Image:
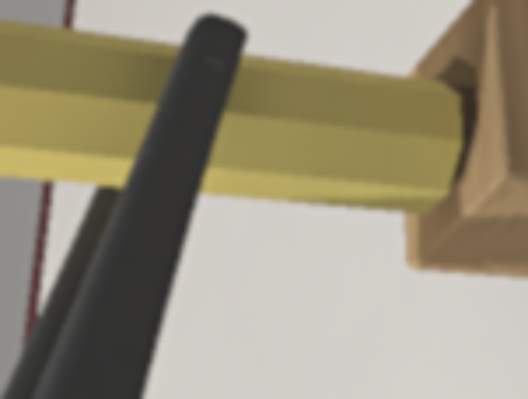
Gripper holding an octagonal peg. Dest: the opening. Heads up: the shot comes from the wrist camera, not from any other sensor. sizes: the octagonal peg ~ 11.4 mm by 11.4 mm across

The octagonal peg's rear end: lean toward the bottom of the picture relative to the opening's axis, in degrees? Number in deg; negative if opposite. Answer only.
0
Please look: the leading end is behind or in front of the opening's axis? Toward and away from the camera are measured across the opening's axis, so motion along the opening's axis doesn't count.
In front
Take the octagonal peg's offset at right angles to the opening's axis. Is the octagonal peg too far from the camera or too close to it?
Too close to the camera, by 1 mm.
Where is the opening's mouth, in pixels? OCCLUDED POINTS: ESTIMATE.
(446,125)
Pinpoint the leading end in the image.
(434,147)
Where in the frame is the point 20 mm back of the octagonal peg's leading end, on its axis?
(212,121)
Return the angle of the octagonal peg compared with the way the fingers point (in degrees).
75 degrees
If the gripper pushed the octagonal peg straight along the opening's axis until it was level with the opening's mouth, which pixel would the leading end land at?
(448,149)
